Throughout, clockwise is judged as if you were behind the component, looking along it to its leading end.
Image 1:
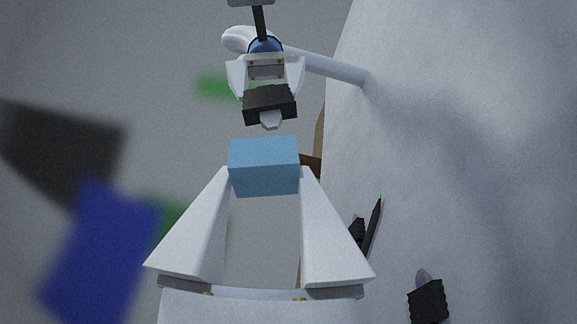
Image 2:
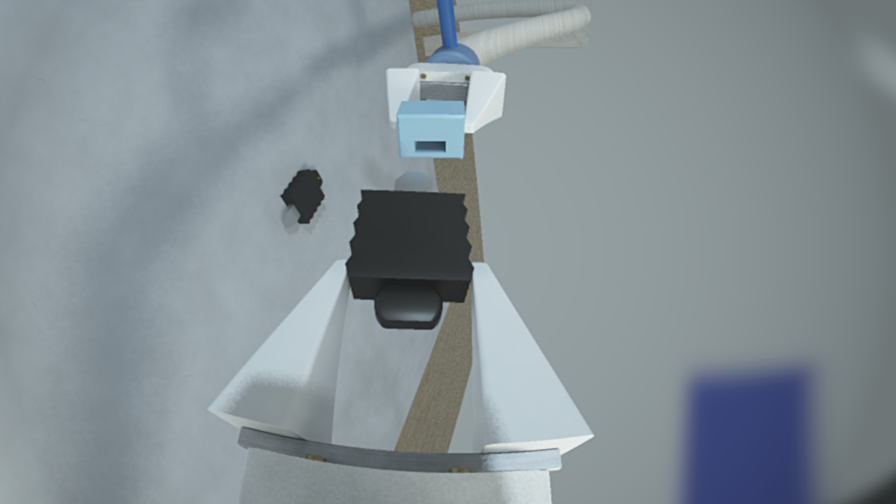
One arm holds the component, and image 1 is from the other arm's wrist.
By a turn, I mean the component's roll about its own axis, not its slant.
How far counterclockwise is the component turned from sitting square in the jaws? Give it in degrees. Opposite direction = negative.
-5
